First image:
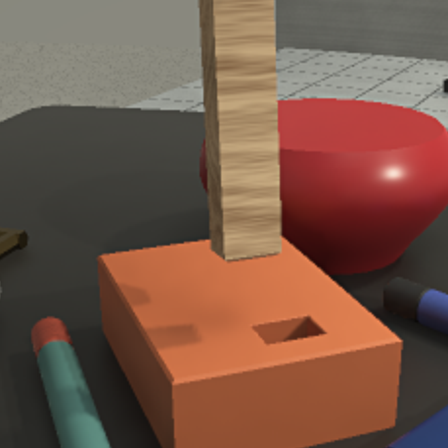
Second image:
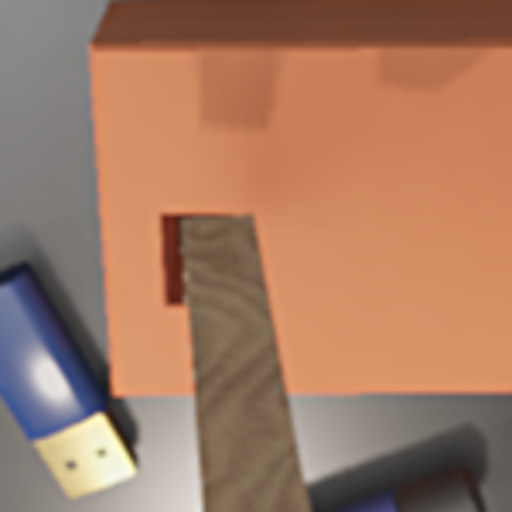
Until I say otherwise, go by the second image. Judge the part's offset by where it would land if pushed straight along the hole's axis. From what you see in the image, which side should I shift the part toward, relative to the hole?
The left

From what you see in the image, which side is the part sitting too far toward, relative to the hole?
The right

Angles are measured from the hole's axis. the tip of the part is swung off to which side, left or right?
left

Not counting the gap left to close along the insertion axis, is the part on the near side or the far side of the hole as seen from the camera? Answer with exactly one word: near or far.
near

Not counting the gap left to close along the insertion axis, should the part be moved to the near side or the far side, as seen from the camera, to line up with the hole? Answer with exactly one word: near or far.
far
